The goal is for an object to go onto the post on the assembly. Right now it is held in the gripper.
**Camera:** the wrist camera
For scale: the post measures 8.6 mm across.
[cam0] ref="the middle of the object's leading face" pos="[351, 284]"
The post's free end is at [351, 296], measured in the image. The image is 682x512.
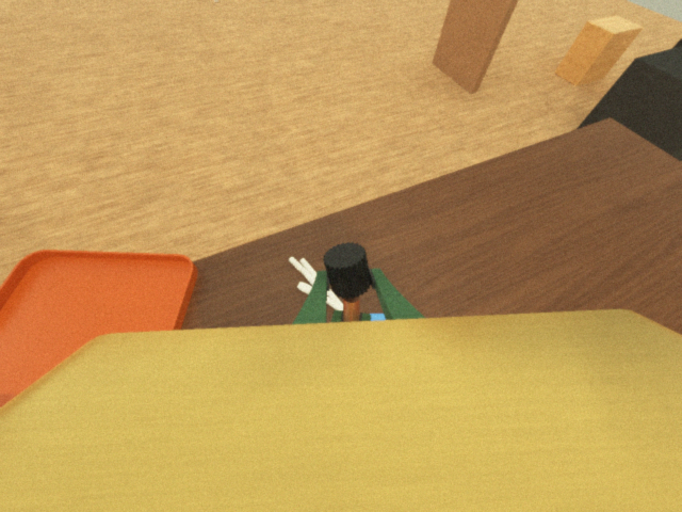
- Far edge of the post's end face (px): [351, 291]
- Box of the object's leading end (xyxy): [333, 272, 369, 297]
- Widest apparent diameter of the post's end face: 17 px
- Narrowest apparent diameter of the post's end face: 12 px
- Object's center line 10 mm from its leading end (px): [347, 269]
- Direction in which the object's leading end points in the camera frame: [0.20, 0.79, 0.57]
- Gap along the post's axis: 6 mm
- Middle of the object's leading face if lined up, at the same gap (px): [351, 287]
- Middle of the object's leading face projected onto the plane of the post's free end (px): [351, 294]
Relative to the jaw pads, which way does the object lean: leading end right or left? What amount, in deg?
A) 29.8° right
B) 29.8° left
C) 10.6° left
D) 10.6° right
D
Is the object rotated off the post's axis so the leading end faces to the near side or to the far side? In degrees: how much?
1.6° to the far side
